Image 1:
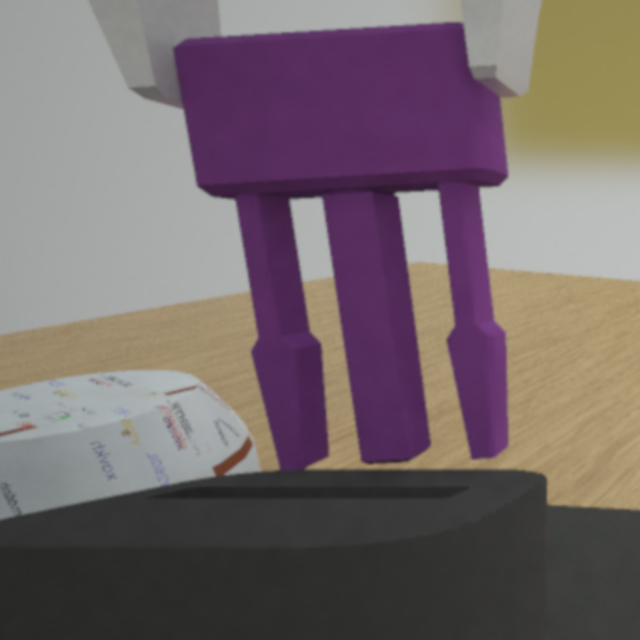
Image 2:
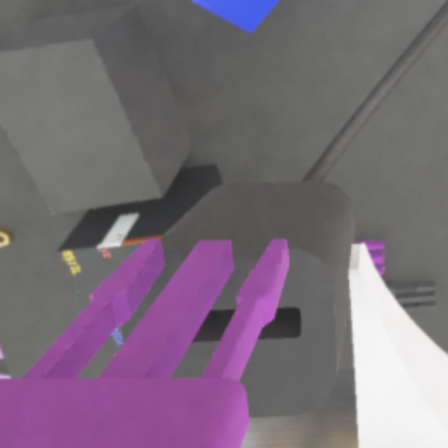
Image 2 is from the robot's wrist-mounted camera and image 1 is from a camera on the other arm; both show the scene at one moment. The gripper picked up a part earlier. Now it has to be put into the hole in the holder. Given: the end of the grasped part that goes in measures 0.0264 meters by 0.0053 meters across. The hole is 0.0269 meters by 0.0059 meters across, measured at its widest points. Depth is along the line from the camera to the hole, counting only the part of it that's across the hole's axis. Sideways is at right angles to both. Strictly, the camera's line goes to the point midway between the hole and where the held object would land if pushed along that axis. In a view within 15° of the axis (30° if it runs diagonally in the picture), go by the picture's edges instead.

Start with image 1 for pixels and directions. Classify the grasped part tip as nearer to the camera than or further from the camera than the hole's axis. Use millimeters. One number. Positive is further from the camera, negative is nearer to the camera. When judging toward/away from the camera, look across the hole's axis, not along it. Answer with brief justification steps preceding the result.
Image 1: tip at (398, 457), hole at (314, 492)
Image 2: tip at (218, 252), hole at (223, 325)
Let g be the gap along the axis, d the offset away from image 1's camera, and s the offset to the right in image 1
s ≈ 7.3 mm
In image 1 it looks 3.1 mm out along the axis: 0.99 g + 0.16 d - 0.01 s = 3.1
In image 2 it looks -6.8 mm across the axis (right is positive): -0.87 d + 0.49 s = -6.8
Solving: g = 1.3 mm, d = 11.9 mm
Answer: +11.9

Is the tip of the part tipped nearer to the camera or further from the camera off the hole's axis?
further

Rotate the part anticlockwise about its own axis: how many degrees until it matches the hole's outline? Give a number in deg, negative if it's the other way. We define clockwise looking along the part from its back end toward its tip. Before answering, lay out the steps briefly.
Across its tip, its midline runs from (294, 463) to (502, 451)
Matched to the hole, that would run from (294, 463) to (502, 451)
So it's rolled about 0°
Answer: 0

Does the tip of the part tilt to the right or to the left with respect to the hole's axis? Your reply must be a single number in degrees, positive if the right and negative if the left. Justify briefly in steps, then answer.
Tip at (398, 457)
30 mm back along its center line: (360, 187)
If it were straight, that would be at (400, 195)
The difference has a component of 41.0 px to the left
At about 10.37 px/mm, that's 41.0 / 10.37 = 4.0 mm
Its back end leans asin(4.0 / 30) = 8° that way, so its tip points to the right
Answer: +8

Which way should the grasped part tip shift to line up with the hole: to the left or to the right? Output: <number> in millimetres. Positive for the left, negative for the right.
+7.3

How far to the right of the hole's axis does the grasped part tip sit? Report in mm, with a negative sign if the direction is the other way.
+7.3

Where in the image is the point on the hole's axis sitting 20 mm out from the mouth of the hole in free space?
(316, 275)

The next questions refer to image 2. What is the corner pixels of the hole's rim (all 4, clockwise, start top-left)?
(142, 312), (300, 306), (301, 337), (144, 344)

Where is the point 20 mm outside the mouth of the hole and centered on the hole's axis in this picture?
(175, 407)

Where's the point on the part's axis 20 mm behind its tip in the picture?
(160, 339)

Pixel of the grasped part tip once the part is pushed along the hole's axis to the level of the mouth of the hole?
(220, 249)

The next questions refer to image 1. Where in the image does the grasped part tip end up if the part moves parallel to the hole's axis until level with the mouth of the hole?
(398, 468)

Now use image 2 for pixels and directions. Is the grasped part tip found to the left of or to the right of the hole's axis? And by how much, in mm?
7.5 mm left

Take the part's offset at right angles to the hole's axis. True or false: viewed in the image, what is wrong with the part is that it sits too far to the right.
False
